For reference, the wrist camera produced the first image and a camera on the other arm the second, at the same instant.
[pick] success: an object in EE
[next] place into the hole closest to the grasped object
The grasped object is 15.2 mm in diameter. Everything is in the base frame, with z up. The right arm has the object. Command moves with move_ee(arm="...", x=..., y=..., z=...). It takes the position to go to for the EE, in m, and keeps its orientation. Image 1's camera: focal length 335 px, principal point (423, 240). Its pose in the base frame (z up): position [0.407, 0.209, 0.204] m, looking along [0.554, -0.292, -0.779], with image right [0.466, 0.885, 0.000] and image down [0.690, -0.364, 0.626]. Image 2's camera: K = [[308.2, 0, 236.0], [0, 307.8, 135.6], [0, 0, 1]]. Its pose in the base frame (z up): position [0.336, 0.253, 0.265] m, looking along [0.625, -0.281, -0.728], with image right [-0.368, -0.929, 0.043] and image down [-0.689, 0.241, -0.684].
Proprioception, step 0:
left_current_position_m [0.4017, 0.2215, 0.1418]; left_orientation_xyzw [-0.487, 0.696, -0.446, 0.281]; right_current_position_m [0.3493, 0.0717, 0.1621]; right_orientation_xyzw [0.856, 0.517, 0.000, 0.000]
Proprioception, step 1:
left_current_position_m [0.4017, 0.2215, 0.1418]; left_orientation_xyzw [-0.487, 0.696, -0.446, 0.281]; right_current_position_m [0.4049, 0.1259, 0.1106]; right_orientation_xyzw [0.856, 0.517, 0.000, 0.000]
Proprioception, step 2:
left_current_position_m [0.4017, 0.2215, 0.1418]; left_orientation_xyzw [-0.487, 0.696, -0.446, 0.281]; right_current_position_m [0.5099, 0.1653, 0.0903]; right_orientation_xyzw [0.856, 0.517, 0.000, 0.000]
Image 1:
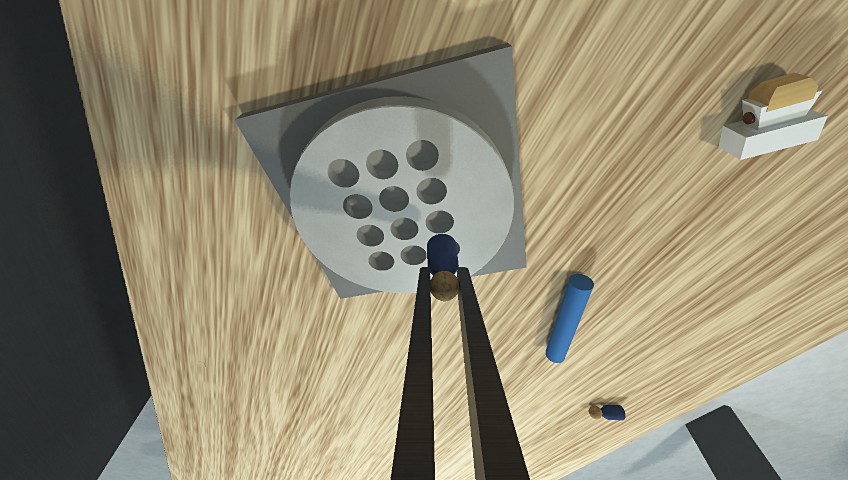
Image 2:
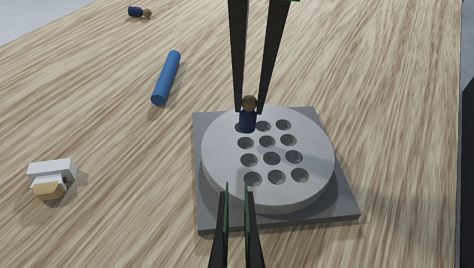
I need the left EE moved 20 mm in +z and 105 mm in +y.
move_ee(arm="left", x=0.4017, y=0.3265, z=0.1618)
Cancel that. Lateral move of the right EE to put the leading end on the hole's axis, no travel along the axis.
move_ee(arm="right", x=0.5098, y=0.1650, z=0.0903)
